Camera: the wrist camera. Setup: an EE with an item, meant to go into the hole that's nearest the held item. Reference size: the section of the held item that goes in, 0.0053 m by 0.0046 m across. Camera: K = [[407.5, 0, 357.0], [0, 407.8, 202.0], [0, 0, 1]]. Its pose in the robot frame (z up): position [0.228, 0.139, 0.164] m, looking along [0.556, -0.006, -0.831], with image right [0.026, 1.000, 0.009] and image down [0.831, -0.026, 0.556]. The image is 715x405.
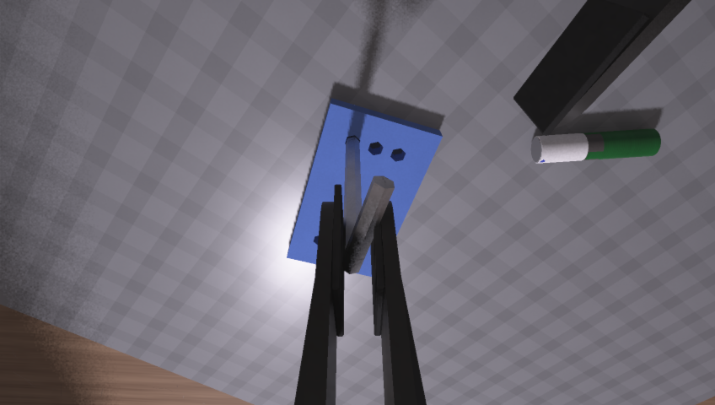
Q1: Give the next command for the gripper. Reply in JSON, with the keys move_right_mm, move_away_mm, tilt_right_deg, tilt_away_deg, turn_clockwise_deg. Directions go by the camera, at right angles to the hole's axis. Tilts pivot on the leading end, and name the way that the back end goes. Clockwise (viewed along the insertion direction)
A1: {"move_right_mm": 0.0, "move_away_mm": -0.1, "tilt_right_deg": 0, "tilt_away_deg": 0, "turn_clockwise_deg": 0}

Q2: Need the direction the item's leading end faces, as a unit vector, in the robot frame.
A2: [0.00, 0.00, -1.00]

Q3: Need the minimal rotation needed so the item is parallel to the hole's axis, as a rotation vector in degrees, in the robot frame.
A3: [0, 0, 0]

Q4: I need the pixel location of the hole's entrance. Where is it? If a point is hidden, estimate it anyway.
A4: [352, 142]

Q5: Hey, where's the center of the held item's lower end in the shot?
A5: [352, 142]

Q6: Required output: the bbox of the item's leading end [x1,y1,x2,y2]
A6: [346, 136, 359, 148]

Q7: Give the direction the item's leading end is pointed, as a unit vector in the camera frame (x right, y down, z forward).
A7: [-0.01, -0.56, 0.83]

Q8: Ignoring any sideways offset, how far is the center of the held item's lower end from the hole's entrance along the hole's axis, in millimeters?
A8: 0 mm

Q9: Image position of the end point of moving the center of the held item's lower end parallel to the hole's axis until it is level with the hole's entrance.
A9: [352, 142]

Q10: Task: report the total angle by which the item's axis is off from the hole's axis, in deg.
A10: 0.1
